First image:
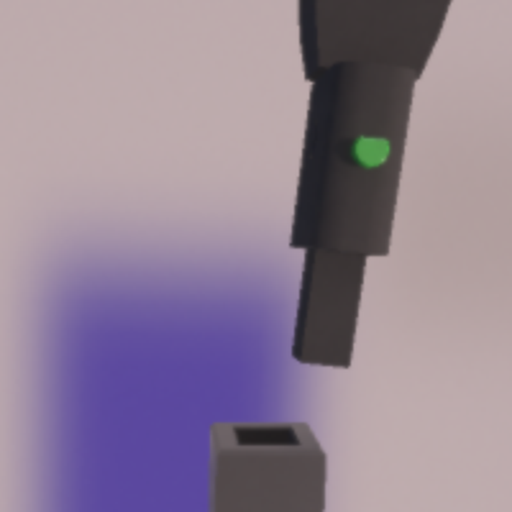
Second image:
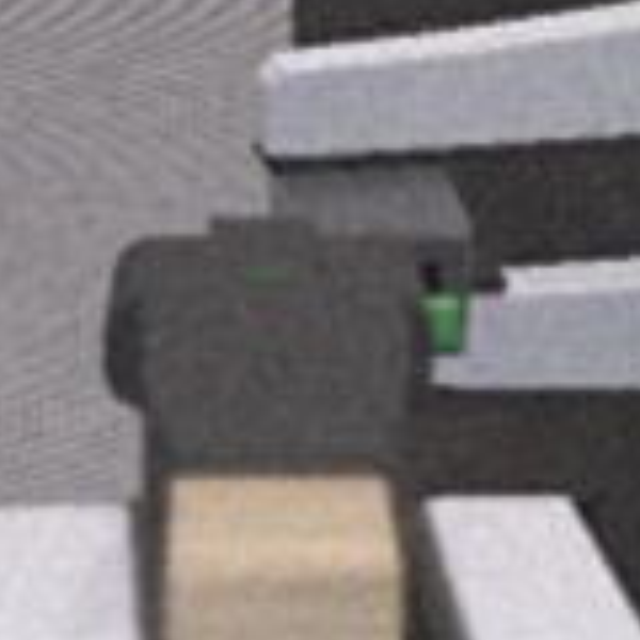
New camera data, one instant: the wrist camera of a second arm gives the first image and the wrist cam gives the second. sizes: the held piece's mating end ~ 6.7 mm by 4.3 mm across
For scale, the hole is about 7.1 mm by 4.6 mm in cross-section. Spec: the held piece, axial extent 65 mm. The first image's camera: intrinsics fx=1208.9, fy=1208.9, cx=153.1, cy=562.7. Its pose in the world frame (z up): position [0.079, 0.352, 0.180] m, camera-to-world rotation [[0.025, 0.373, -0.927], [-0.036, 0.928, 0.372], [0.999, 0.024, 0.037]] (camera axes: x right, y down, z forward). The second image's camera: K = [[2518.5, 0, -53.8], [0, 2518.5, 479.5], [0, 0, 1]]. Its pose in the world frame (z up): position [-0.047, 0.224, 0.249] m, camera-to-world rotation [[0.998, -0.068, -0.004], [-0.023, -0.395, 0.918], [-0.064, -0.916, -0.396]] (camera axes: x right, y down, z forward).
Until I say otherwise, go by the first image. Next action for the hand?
Swing the held piece's tail end 5.8° left and 4.7° toward the camera, pivoting on its leading end. Move the held piece 4.4 mm left and 9.0 mm toward the camera. Then slide it straight in.
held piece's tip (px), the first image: (319, 362)
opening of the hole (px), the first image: (265, 435)
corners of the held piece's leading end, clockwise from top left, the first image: (290, 356), (337, 361), (350, 368), (300, 363)
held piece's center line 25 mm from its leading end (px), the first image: (362, 61)
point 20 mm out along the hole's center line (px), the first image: (273, 183)
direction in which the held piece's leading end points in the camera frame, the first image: [-0.11, 0.96, 0.25]
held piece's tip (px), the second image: (262, 248)
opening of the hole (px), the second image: (384, 298)
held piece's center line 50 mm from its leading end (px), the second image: (276, 520)
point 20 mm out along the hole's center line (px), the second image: (427, 423)
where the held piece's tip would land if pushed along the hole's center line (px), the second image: (256, 223)
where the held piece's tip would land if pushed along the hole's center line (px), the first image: (317, 414)
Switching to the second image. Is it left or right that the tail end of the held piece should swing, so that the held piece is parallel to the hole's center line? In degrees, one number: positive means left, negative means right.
-2.0
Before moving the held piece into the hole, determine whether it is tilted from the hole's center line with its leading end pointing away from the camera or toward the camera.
away
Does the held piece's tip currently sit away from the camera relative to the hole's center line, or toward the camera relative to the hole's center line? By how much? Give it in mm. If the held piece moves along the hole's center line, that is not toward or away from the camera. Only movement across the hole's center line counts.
toward, 7.6 mm
